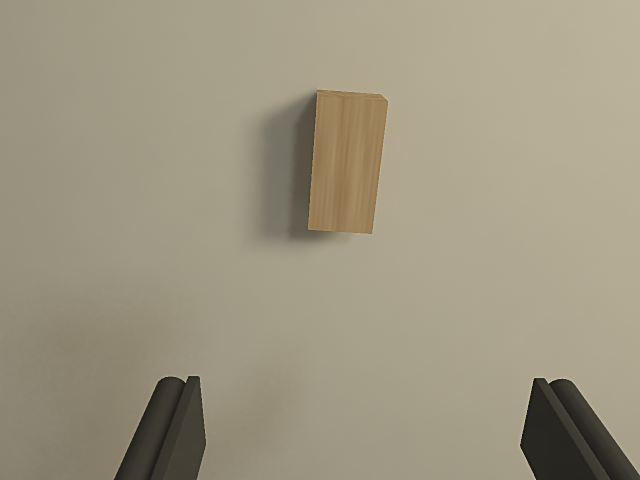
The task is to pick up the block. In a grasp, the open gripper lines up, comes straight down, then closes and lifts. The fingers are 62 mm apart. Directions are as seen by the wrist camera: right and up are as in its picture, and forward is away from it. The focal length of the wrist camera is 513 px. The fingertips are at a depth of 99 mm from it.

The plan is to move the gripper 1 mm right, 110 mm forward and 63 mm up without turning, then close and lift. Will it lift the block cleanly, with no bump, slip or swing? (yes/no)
yes

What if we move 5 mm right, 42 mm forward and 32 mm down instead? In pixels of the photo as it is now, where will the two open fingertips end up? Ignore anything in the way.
(255, 474) and (480, 475)
